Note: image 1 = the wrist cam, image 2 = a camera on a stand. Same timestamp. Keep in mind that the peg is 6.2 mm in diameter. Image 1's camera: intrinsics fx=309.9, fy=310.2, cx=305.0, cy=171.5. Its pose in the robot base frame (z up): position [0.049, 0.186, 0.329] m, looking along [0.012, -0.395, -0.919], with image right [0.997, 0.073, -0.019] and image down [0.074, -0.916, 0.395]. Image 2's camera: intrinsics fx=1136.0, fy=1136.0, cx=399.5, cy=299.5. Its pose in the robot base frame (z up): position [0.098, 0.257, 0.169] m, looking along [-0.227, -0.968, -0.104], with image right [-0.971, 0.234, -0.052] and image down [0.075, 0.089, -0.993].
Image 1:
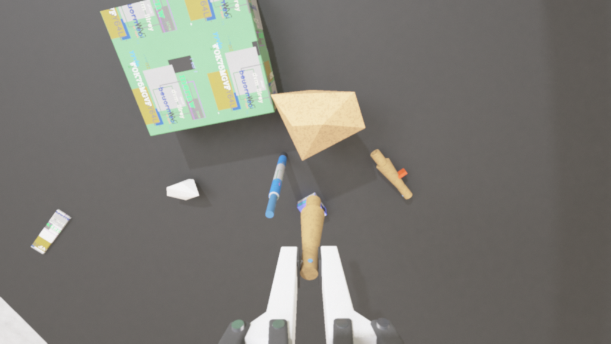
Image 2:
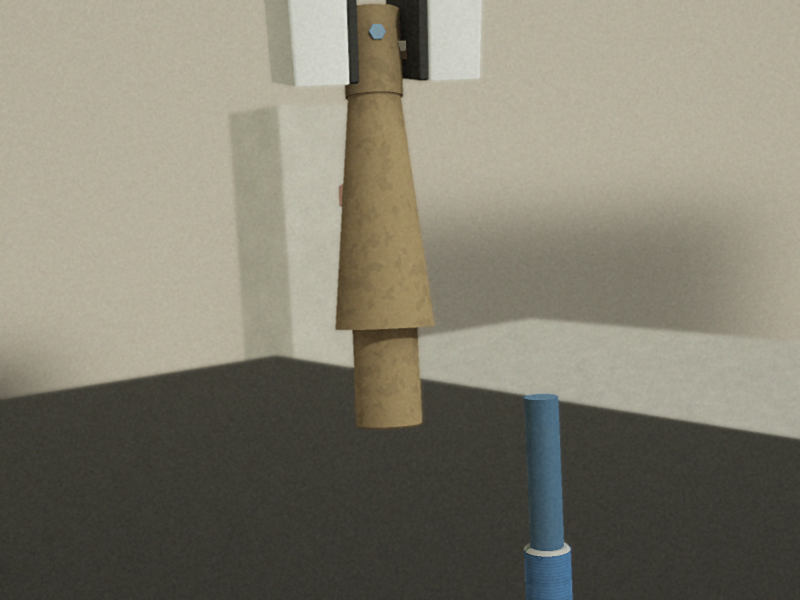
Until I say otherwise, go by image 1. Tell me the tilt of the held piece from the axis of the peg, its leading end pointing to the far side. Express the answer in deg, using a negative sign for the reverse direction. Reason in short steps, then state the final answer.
Leading end at [313, 201]
50 mm back along its center line: [310, 249]
If it were straight, that would be at [313, 242]
The difference has a component of 7.6 px to the far side
At about 1.41 px/mm, that's 7.6 / 1.41 = 5.4 mm
Its back end leans asin(5.4 / 50) = 6° that way, so its leading end points to the near side
Answer: -6
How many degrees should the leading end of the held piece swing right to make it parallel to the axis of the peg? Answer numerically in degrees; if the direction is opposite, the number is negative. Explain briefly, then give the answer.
Leading end at [313, 201]
50 mm back along its center line: [310, 249]
If it were straight, that would be at [313, 242]
The difference has a component of 2.2 px left
At about 1.7 px/mm, that's 2.2 / 1.7 = 1.3 mm
Its back end leans asin(1.3 / 50) = 1° that way, so its leading end points right
Answer: -1
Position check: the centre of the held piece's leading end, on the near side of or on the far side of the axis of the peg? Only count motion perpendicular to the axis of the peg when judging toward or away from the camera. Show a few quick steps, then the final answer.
Image 1: leading end at [313, 201], peg at [269, 214]
Image 2: leading end at [389, 425], peg at [541, 396]
Let g be the gap along the axis, d the offset away from image 1's camera, and s the offset to the right in image 1
s ≈ 31.1 mm
In image 1 it looks -16.3 mm out along the axis: 0.53 g + 0.84 d - 0.11 s = -16.3
In image 2 it looks -4.0 mm out along the axis: 0.98 g + 0.18 d - 0.06 s = -4.0
Solving: g = 0.7 mm, d = -15.8 mm
Answer: Near side
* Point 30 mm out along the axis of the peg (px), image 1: [263, 238]
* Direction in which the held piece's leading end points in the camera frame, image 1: [0.06, -0.49, 0.87]
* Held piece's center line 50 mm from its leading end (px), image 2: [375, 122]
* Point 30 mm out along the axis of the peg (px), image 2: [534, 233]
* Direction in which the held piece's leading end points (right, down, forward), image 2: [0.05, 1.00, -0.01]
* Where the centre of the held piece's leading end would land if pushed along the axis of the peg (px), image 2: [389, 429]
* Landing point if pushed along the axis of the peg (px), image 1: [313, 200]
